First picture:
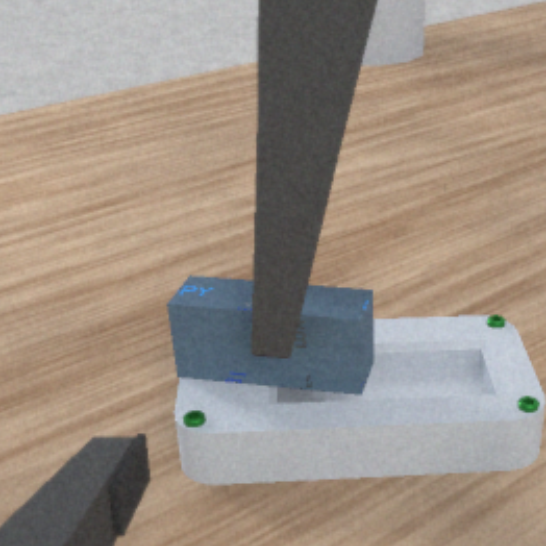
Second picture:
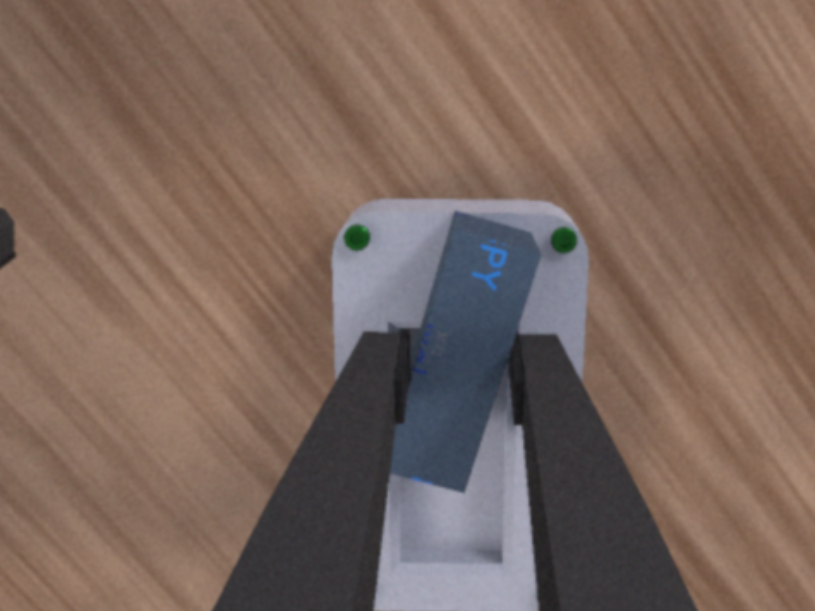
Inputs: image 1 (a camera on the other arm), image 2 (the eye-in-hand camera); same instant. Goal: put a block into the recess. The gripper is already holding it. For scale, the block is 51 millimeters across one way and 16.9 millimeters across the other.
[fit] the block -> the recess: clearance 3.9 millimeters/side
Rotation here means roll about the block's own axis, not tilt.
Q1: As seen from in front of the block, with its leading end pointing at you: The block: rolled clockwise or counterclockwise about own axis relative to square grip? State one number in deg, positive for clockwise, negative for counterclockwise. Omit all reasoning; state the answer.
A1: -16
